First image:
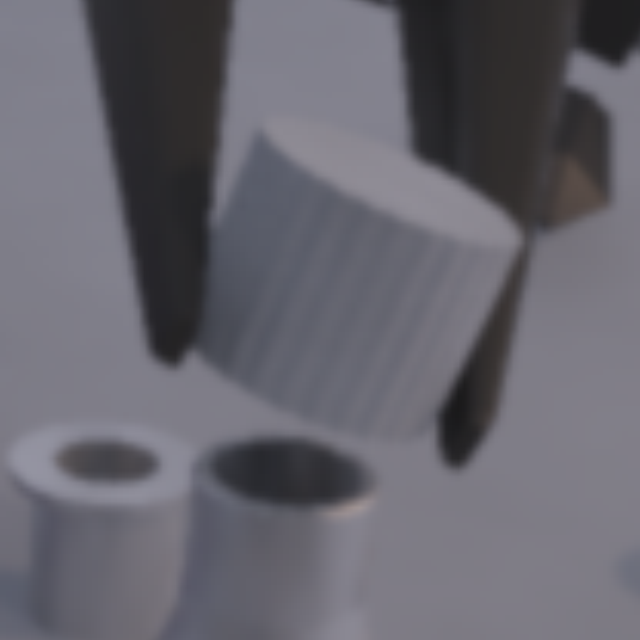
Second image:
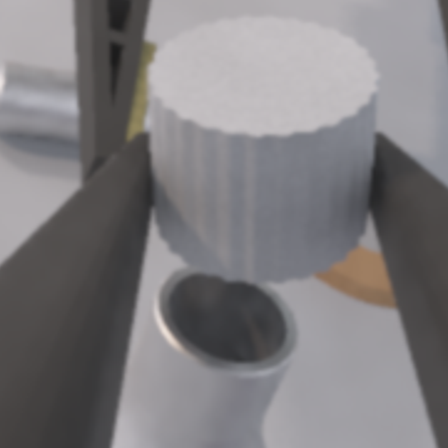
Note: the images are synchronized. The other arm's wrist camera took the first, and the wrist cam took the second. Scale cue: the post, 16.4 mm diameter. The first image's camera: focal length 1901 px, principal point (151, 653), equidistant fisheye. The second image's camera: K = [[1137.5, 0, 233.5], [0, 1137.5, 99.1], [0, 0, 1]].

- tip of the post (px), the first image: (287, 471)
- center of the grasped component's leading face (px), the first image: (304, 369)
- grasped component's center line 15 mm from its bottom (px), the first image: (379, 206)
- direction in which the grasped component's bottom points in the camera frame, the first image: [-0.36, 0.80, 0.47]
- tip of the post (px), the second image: (228, 315)
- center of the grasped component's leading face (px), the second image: (260, 212)
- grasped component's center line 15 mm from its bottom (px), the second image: (262, 92)
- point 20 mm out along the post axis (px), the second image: (288, 174)
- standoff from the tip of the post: 11 mm
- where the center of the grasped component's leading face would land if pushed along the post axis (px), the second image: (229, 288)
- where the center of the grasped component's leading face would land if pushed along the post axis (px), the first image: (290, 493)
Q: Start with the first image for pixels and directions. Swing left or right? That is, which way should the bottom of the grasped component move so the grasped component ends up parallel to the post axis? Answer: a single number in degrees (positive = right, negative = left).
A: 17
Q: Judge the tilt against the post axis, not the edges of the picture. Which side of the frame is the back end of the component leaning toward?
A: Right
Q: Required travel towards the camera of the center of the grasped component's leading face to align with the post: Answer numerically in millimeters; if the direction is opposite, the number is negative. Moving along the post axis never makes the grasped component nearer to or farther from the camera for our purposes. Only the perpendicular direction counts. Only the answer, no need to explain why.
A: -4
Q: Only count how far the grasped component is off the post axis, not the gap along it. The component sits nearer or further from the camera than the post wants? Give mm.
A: Nearer, 4 mm.
